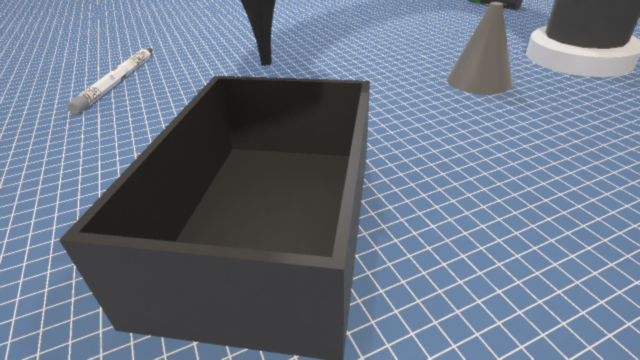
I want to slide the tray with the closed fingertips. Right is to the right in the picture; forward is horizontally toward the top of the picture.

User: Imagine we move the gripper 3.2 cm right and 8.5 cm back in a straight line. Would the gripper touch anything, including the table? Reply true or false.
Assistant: true
